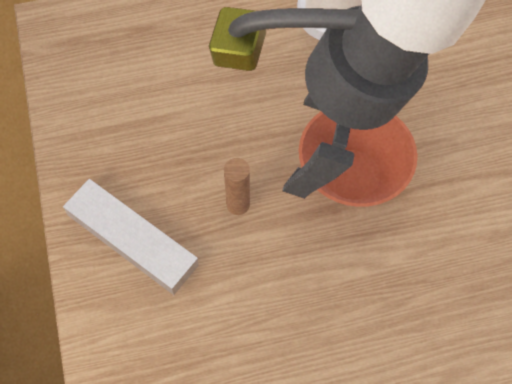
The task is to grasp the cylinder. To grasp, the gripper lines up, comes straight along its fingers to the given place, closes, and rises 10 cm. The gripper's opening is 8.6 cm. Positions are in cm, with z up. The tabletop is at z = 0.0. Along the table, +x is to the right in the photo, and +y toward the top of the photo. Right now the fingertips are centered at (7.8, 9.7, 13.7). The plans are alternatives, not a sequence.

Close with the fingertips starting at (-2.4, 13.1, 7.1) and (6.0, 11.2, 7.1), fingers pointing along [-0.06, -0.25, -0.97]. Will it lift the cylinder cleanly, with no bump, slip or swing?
No

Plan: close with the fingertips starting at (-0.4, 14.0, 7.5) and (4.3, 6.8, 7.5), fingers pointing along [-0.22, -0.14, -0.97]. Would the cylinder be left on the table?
No.

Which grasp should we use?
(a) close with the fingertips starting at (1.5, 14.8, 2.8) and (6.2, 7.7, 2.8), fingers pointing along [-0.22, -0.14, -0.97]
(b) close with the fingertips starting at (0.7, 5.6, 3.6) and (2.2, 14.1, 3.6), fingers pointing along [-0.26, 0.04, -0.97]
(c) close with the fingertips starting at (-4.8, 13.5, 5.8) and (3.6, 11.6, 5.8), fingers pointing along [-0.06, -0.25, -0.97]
(b)

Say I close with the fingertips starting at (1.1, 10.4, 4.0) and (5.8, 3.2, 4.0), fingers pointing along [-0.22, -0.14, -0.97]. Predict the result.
A finger hits the cylinder on the way in.

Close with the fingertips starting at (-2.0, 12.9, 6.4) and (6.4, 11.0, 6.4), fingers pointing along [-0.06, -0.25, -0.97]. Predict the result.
A finger catches its edge, and pushes it aside.

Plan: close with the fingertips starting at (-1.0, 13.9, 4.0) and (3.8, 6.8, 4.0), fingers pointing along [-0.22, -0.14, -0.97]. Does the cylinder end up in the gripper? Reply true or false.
true
